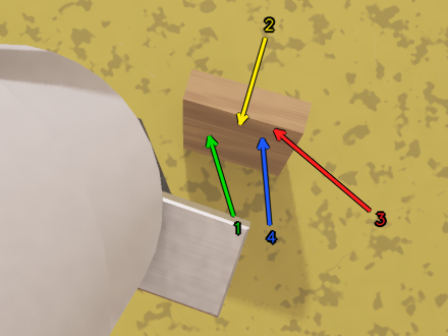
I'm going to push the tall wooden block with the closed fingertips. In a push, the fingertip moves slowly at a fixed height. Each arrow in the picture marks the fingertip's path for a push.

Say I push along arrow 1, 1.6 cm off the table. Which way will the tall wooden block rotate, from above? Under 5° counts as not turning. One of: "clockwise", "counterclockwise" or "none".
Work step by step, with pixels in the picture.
The push goes from (233, 215) to (209, 137).
In the picture, it goes mostly up.
The center of mass is at (239, 128). Projected to the push's height, it's at (236, 142).
The push's line passes left of the center of mass.
Pushing up, left of the center of mass, turns it clockwise.
Answer: clockwise
